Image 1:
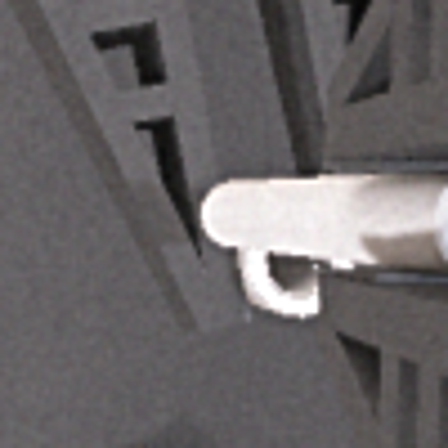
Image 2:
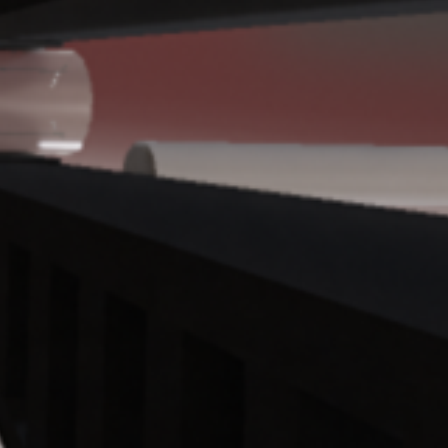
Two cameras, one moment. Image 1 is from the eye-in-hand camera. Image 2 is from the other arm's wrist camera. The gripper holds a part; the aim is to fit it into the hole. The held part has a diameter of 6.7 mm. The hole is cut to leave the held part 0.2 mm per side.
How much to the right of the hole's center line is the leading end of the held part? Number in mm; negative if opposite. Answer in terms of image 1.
-8.4
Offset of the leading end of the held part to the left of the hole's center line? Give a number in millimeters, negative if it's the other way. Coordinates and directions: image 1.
+8.4
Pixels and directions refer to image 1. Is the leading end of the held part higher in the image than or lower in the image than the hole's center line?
higher
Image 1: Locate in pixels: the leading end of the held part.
(233, 214)
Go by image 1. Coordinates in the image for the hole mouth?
(300, 261)
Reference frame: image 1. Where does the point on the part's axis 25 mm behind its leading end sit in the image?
(290, 216)
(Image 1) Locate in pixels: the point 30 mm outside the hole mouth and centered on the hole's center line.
(381, 272)
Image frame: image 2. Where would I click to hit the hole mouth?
(67, 102)
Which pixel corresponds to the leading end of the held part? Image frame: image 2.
(136, 172)
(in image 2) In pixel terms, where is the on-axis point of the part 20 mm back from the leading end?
(300, 174)
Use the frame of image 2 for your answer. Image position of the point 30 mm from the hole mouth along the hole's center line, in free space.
(303, 109)
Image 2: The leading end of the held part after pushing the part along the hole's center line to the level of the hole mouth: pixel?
(94, 172)
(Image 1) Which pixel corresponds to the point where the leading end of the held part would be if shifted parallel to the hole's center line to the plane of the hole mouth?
(223, 214)
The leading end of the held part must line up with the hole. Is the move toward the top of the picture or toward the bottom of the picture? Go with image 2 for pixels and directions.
up
